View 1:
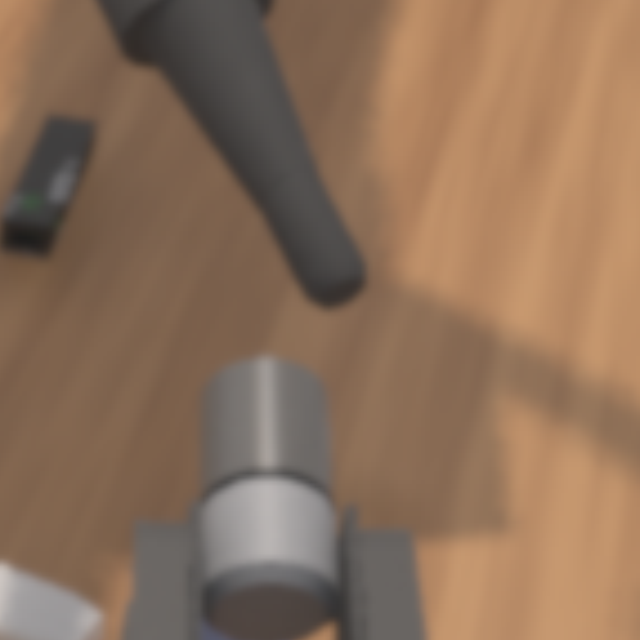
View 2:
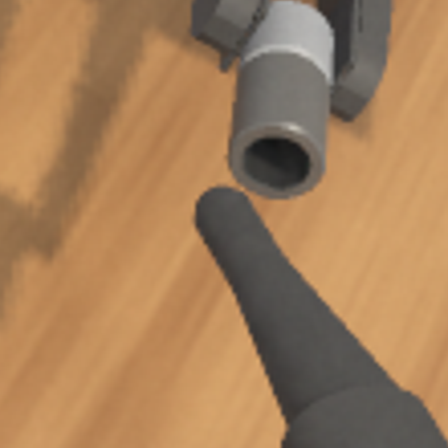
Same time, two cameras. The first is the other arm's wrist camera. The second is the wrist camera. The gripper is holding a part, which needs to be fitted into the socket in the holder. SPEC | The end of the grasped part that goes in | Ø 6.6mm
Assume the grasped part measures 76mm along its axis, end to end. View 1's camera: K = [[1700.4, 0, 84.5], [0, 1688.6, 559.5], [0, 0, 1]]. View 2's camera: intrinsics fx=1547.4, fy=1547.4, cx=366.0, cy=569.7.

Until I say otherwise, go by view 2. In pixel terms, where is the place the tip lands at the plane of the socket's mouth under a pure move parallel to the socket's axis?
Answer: (225, 126)

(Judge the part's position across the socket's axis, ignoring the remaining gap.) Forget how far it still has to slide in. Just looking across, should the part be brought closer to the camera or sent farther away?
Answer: farther away

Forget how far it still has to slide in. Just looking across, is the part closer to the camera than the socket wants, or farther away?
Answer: closer

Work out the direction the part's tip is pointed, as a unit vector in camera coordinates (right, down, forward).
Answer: [-0.44, -0.76, 0.49]

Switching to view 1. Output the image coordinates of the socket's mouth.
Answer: (263, 400)

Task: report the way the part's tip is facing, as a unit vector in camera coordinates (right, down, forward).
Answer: [0.36, 0.85, -0.38]

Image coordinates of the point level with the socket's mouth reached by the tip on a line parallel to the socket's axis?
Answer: (349, 392)

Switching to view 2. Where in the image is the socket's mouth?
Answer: (276, 163)

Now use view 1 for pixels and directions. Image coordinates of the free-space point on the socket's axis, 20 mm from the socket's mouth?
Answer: (259, 250)

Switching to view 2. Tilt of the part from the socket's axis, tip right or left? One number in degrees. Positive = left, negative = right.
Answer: 27.5

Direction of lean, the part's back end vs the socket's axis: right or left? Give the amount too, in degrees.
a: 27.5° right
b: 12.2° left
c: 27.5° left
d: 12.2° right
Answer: a

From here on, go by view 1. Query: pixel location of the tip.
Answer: (342, 293)

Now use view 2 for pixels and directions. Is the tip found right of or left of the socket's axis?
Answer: Left

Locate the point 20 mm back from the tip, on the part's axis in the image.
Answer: (293, 329)

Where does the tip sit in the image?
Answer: (216, 203)

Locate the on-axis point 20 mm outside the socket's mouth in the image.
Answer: (265, 287)

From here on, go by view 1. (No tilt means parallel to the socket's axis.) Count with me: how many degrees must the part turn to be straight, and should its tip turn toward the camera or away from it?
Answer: 17.6 degrees, toward the camera.
